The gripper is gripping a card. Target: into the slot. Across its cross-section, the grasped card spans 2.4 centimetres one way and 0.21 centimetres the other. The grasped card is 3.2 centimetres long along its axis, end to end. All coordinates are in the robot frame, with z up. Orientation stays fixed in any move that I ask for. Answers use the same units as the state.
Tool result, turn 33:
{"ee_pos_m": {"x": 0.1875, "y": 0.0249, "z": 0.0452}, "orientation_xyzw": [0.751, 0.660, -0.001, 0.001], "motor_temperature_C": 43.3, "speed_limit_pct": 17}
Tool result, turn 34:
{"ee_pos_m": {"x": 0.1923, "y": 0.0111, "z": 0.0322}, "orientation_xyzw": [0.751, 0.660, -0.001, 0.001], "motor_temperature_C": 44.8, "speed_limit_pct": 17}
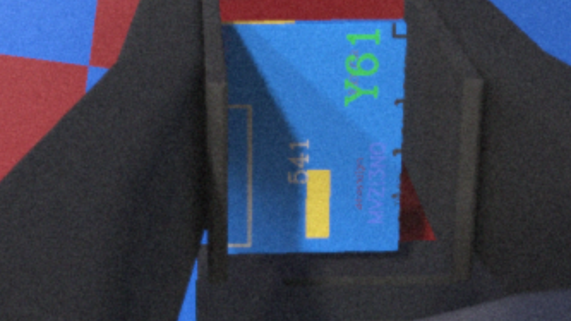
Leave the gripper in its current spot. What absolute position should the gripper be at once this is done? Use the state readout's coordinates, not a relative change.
{"x": 0.1923, "y": 0.0111, "z": 0.0322}

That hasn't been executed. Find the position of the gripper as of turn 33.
{"x": 0.1875, "y": 0.0249, "z": 0.0452}

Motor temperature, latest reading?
44.8 C
